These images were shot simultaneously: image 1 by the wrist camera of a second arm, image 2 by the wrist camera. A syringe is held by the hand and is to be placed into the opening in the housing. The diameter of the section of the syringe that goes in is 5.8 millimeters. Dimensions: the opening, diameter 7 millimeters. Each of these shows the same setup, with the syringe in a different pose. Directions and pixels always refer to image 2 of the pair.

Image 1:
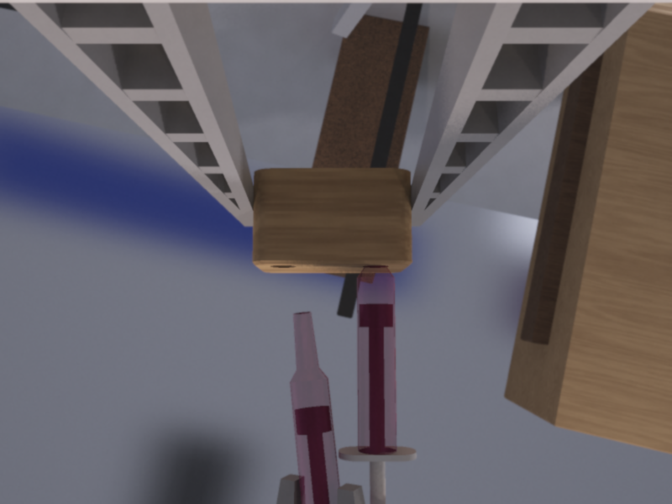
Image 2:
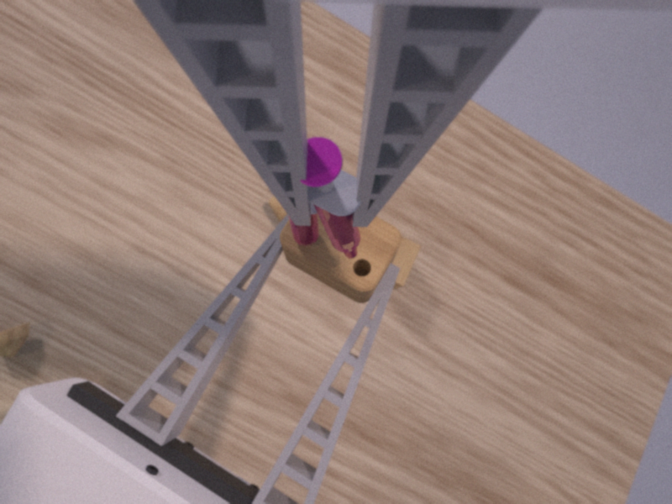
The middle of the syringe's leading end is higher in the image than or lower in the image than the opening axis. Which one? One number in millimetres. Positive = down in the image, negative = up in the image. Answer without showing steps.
-2.6
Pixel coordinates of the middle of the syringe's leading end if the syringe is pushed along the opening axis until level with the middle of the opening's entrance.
(350, 261)

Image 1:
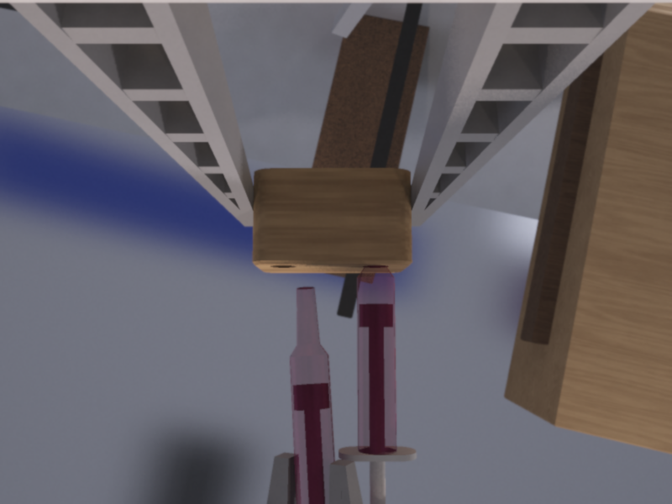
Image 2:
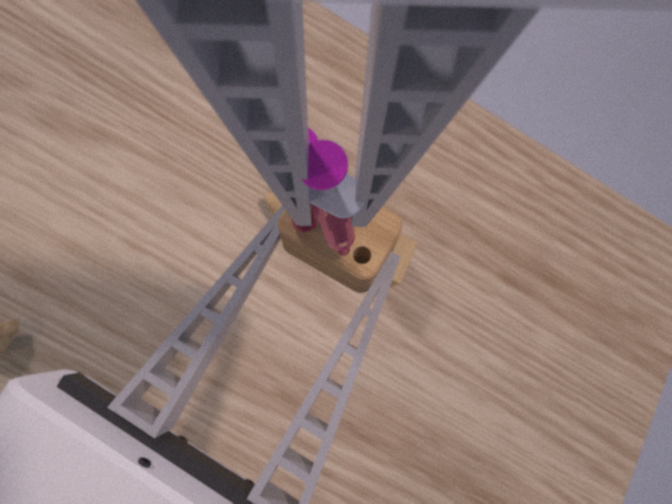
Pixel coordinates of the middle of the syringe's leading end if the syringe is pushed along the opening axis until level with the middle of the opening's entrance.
(343, 254)

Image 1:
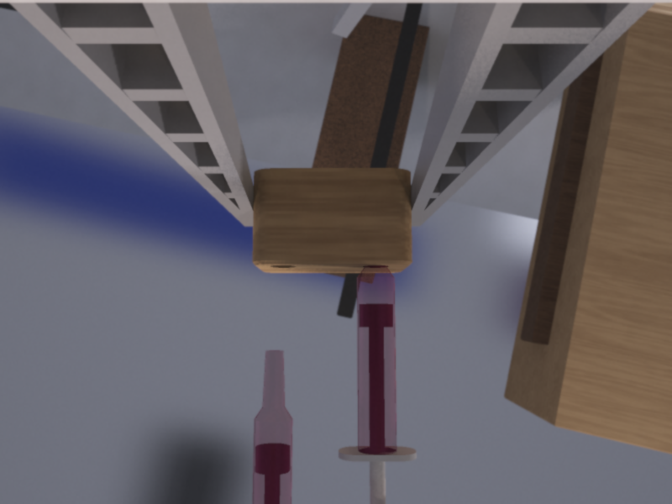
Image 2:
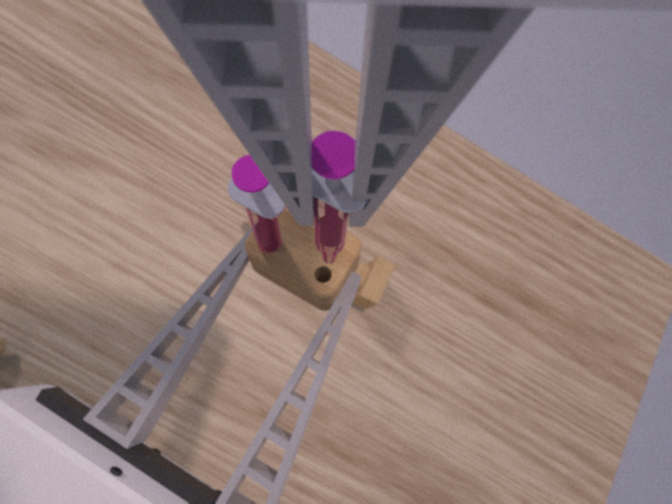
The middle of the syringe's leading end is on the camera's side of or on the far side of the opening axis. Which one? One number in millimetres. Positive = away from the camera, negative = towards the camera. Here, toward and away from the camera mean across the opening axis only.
-0.2
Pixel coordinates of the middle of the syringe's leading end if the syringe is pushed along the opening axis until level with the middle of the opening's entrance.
(328, 275)
